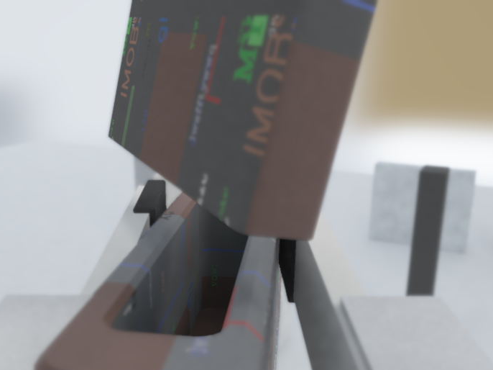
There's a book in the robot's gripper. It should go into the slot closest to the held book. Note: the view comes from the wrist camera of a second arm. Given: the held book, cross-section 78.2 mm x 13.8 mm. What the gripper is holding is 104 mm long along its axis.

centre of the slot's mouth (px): [206, 240]
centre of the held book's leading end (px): [184, 175]
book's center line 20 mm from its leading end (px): [204, 78]
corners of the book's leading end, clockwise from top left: [105, 135], [155, 143], [317, 242], [240, 235]
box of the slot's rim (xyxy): [103, 193, 259, 334]
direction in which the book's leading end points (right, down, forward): [-0.22, 0.95, 0.23]
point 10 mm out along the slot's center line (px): [206, 194]
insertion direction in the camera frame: [-0.01, 0.96, 0.28]
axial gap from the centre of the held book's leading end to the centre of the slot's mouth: 13.5 mm
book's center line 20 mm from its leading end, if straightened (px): [183, 75]
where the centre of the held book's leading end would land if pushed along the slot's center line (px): [184, 237]
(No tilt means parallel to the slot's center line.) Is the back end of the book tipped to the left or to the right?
right
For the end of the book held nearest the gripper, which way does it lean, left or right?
right
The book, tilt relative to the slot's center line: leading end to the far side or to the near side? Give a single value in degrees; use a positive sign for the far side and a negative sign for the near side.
-2
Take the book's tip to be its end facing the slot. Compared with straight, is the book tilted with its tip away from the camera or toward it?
It's tilted with its tip toward the camera.
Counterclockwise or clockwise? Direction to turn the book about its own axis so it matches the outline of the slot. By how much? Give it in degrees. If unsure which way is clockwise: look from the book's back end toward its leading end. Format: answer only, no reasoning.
33 degrees clockwise
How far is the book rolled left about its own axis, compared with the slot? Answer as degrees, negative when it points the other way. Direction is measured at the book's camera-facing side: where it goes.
-33
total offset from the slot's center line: 5.1 mm
